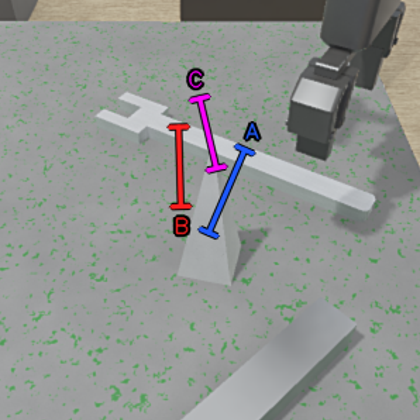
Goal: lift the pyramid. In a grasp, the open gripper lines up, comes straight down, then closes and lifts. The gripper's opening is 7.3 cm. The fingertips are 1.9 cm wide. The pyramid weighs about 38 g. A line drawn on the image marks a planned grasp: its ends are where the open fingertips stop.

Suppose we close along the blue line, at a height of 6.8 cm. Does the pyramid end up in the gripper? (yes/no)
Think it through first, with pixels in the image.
Open fingertips: (208, 232) and (244, 149)
Way in: clear.
The fingers overlap it by 2.1 cm from their tips.
Width at the pads: 1.0 cm
Once gripped, the pads press on it about 10° from head-on.
Weight: about 38 g
Center of mass: (210, 235), 0.3 cm horizontally from the middle of where it's gripped
The pads can hold that.
Answer: yes
